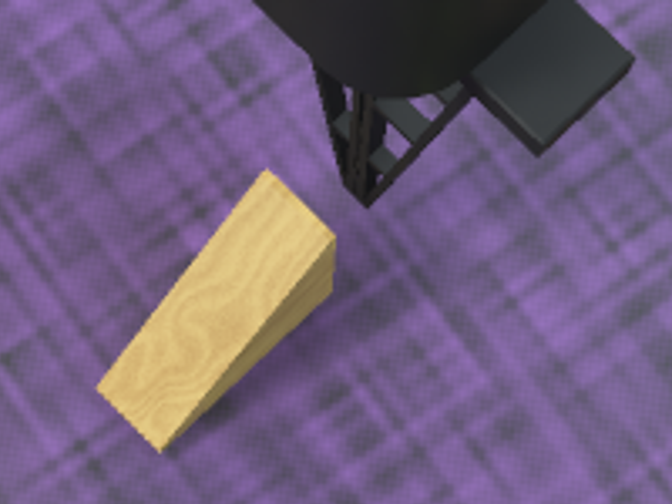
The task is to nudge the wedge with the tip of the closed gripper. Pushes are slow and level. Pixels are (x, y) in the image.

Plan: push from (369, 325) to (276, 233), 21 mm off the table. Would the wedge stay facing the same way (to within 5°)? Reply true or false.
false
